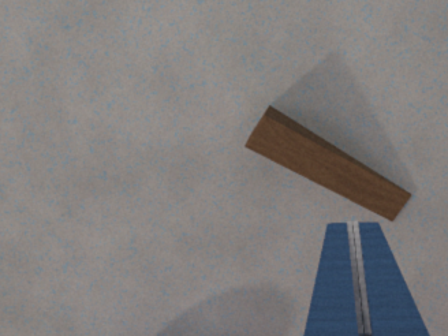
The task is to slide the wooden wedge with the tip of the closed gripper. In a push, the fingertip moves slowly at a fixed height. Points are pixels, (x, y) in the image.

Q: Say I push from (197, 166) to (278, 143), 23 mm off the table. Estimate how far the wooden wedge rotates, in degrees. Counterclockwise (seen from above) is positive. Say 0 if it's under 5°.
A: -17

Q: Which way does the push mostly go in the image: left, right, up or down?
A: right
